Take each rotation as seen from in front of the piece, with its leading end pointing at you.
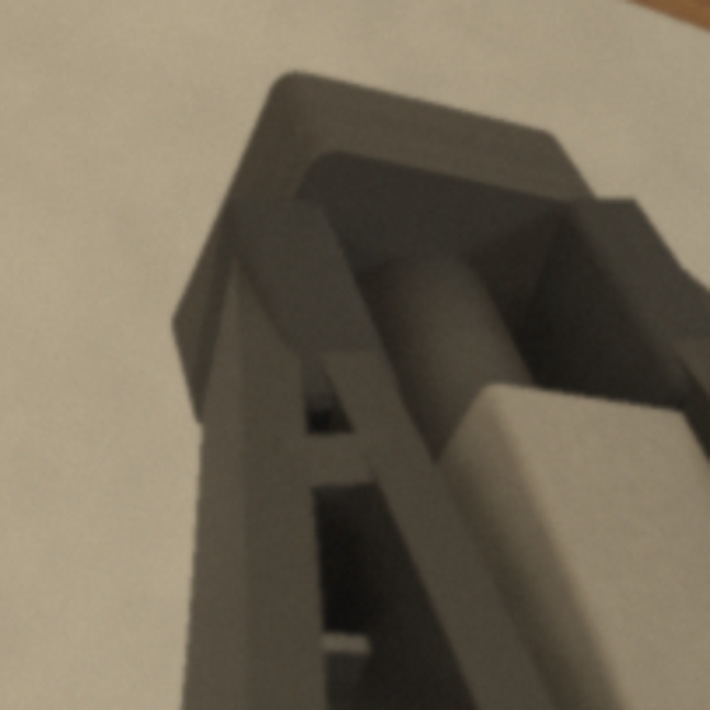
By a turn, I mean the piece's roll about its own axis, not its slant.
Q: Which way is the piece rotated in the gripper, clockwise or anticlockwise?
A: anticlockwise

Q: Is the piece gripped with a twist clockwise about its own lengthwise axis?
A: no

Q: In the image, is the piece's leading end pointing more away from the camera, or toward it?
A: away
